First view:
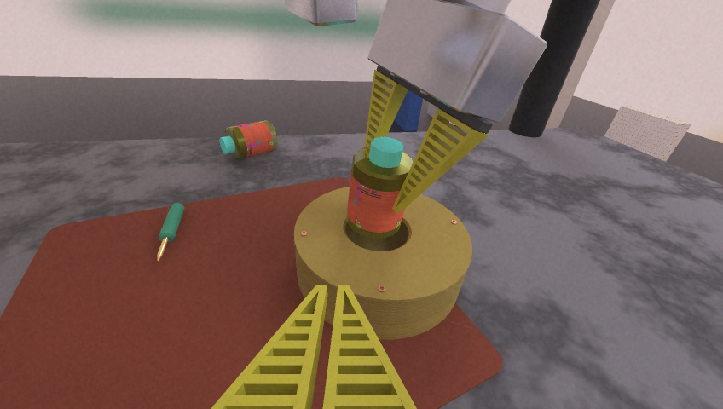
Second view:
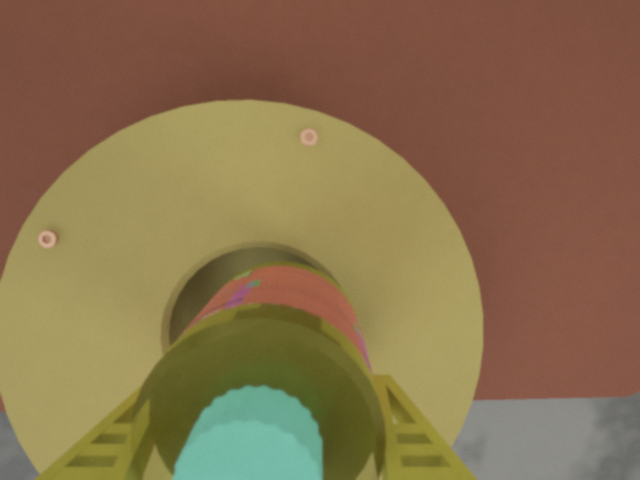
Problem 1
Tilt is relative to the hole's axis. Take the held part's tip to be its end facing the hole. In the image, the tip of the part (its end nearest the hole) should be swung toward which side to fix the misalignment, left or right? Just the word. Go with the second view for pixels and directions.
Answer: left
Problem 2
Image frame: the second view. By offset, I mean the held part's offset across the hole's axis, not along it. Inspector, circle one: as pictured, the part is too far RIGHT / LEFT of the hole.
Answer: Right
